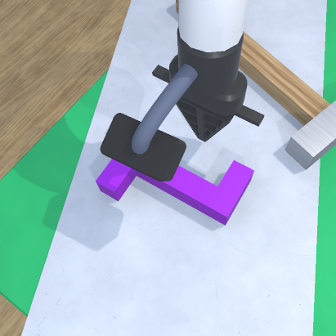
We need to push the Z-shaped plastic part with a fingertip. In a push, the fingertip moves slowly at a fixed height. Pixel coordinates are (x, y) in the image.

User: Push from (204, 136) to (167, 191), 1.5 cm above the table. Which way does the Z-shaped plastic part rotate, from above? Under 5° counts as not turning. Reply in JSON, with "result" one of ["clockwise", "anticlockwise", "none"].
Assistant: {"result": "none"}
